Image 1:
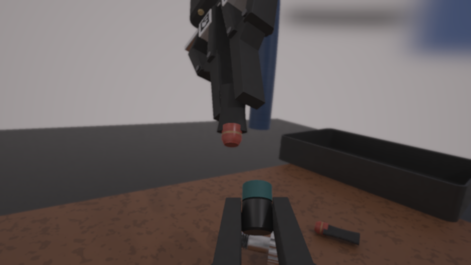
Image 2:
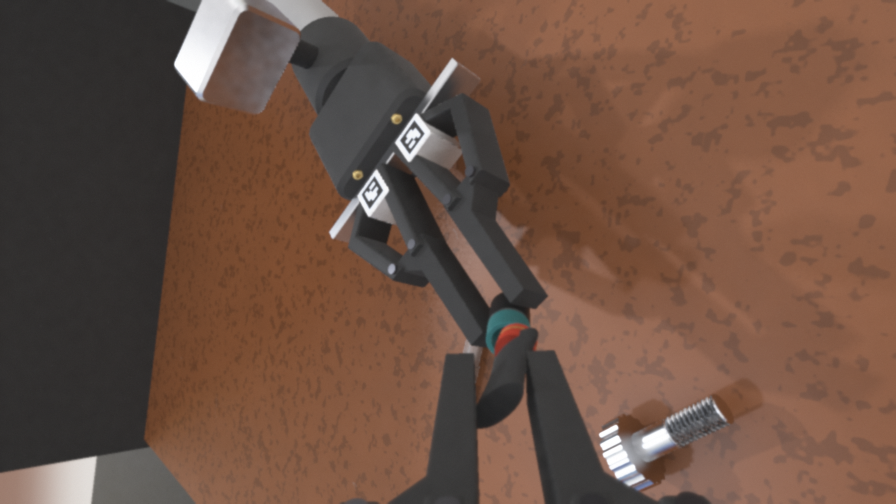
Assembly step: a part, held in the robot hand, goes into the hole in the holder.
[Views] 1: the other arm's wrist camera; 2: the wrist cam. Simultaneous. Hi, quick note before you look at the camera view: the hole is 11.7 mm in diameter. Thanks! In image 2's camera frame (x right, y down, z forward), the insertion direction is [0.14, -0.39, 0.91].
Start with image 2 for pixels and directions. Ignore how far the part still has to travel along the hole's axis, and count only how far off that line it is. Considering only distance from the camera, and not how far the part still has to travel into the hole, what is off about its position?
It is too close to the camera
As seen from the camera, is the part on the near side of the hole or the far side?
near
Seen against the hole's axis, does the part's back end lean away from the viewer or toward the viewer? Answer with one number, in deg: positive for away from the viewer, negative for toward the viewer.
-6
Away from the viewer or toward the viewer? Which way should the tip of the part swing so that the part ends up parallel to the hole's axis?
Toward
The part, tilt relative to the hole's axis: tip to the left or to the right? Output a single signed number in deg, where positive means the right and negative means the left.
8
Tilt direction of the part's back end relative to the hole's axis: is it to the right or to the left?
Left
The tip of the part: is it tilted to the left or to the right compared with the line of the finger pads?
Right
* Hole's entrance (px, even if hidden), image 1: (257, 185)
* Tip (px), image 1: (231, 145)
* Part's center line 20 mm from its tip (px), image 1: (232, 112)
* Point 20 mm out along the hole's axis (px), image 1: (257, 151)
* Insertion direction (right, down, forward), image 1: [-0.04, 0.85, -0.53]
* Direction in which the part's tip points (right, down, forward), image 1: [-0.04, 0.93, -0.38]
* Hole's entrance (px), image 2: (508, 341)
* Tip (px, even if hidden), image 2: (519, 336)
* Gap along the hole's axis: 0.0202 m
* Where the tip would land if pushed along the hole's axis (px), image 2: (520, 303)
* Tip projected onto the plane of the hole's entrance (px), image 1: (229, 179)
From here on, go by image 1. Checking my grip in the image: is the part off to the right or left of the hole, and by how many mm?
Left, 14.4 mm
